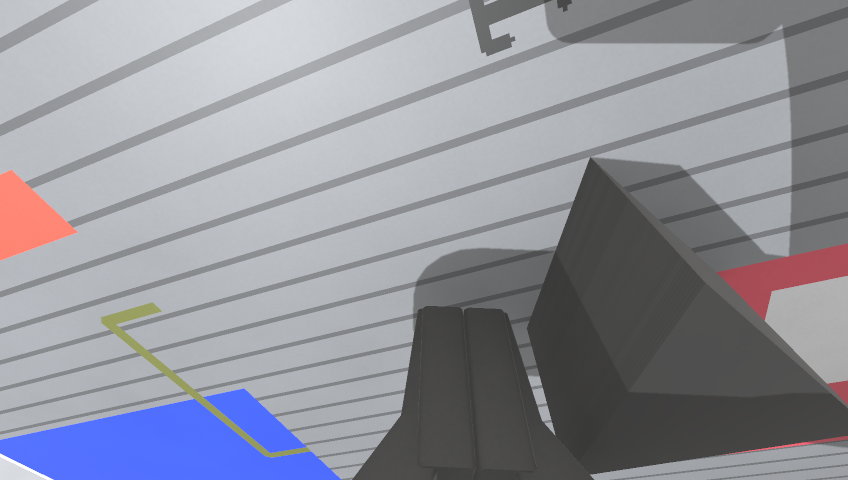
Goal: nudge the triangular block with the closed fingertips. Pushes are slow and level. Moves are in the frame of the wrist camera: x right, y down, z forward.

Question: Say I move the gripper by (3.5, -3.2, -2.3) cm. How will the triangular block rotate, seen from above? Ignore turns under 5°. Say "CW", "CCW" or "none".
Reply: CW
